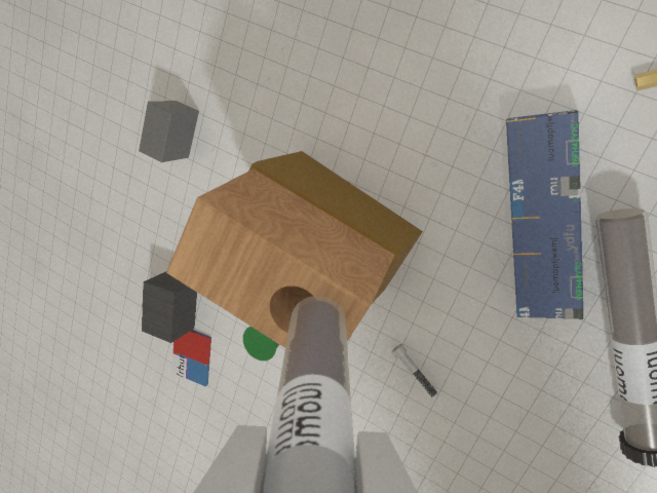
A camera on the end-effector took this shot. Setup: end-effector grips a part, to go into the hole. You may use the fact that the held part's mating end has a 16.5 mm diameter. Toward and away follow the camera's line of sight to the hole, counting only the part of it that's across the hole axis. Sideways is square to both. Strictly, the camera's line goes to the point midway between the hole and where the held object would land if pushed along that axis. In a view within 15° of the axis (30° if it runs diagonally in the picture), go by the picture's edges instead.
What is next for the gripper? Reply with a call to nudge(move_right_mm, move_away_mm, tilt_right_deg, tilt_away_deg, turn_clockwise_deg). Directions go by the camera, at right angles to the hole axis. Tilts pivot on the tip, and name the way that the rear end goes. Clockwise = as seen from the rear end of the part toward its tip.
nudge(-7.4, 6.1, -11, 12, 0)
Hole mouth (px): (295,311)
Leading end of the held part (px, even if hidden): (318,319)
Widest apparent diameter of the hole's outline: 55 px
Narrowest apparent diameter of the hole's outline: 46 px
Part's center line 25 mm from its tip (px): (316,360)
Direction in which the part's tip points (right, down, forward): [0.01, -0.27, 0.96]
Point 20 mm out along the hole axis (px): (271,342)
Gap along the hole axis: 0.0059 m
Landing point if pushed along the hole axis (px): (323,311)
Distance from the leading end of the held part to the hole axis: 0.0096 m
